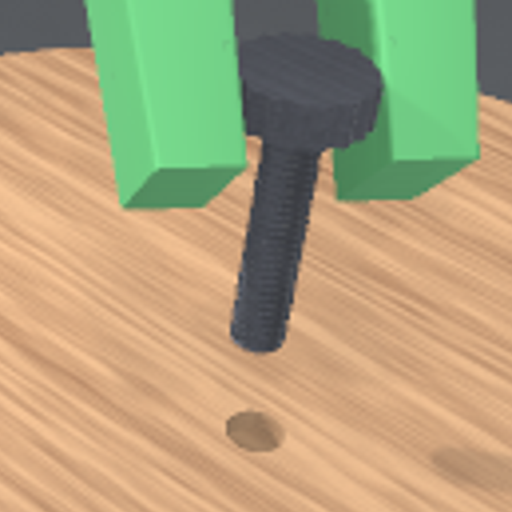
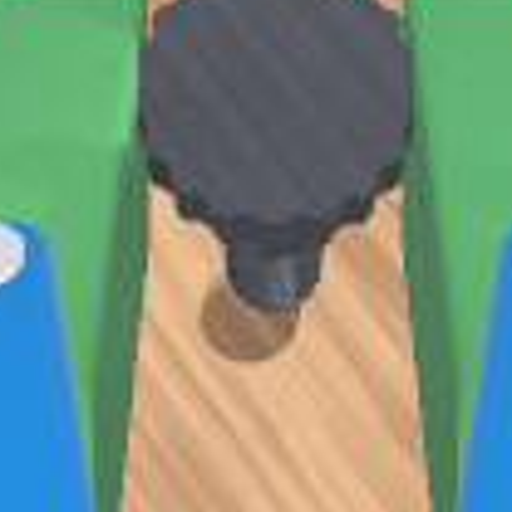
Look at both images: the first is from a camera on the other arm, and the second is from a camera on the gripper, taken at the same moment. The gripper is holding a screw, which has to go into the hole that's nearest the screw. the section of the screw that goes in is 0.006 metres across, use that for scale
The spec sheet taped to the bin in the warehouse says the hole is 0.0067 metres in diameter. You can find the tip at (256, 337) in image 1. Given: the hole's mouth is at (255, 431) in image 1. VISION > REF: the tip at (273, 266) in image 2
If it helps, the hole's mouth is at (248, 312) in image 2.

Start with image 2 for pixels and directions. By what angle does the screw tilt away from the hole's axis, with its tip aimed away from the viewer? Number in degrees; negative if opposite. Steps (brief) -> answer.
Tip at (273, 266)
30 mm back along its center line: (276, 89)
If it were straight, that would be at (273, 68)
The difference has a component of 20.4 px toward the viewer
At about 18.68 px/mm, that's 20.4 / 18.68 = 1.1 mm
Its top leans asin(1.1 / 30) = 2° that way, so its tip points away from the viewer
=> 2
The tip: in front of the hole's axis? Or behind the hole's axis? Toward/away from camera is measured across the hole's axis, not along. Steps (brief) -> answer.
Image 2: tip at (273, 266), hole at (248, 312)
Image 1: tip at (256, 337), hole at (255, 431)
Let g be the gap along the axis, d the offset away from image 2's camera, and s the offset to the right in image 2
s ≈ 1.6 mm
In image 2 it looks 2.7 mm out along the axis: 0.3 g + 0.95 d - 0.02 s = 2.7
In image 1 it looks 9.6 mm out along the axis: 0.75 g - 0.6 d - 0.28 s = 9.6
Solving: g = 12.5 mm, d = -1.1 mm
=> in front
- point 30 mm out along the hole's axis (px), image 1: (305, 204)
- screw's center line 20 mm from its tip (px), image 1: (287, 172)
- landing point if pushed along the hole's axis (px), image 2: (273, 329)
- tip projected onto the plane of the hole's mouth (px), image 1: (238, 425)
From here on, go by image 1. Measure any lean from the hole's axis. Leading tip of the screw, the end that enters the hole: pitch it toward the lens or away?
Away
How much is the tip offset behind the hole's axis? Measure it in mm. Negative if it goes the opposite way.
0.4
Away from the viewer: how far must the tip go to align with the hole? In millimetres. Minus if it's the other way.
-0.4
